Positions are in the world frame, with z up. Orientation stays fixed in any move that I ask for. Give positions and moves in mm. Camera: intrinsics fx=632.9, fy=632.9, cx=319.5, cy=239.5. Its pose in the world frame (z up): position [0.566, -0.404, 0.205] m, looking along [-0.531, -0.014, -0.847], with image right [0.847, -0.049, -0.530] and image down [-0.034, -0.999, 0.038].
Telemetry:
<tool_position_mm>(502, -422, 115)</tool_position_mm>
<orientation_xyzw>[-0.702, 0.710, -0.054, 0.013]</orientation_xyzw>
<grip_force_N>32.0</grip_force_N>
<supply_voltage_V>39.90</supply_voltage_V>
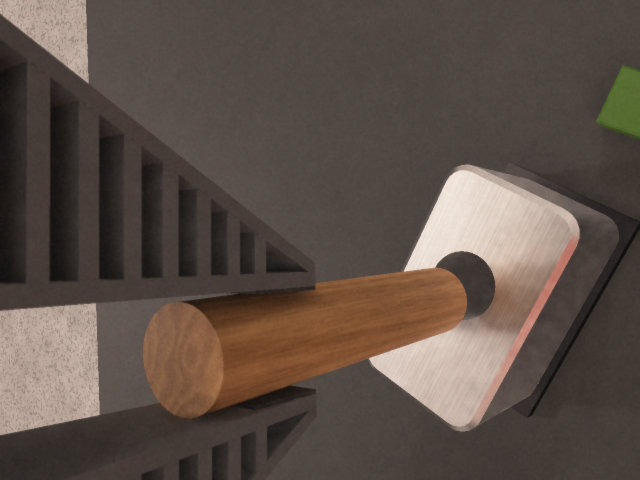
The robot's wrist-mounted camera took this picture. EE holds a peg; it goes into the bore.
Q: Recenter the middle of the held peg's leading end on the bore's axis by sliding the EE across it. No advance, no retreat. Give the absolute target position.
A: (506, -419, 115)
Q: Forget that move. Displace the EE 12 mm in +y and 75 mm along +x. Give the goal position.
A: (577, -410, 115)
